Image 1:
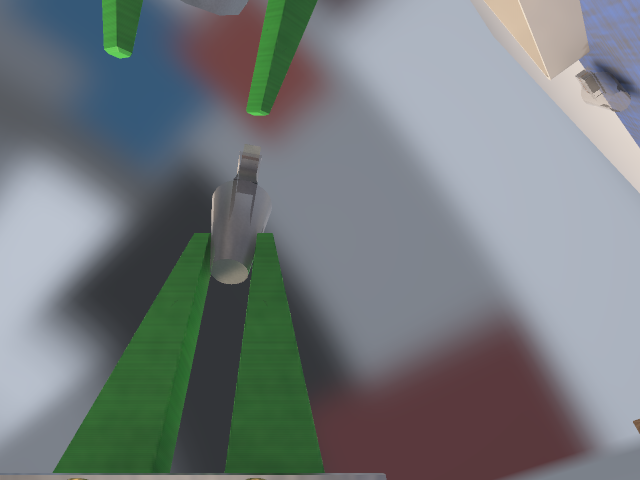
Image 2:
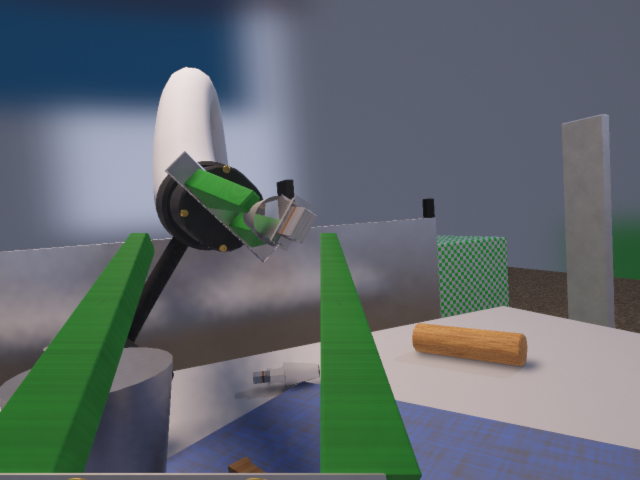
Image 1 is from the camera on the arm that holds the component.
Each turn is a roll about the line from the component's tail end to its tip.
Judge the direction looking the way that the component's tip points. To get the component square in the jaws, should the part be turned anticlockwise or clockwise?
anticlockwise
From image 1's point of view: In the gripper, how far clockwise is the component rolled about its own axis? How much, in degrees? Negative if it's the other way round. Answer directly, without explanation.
13
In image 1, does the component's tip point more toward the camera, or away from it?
away
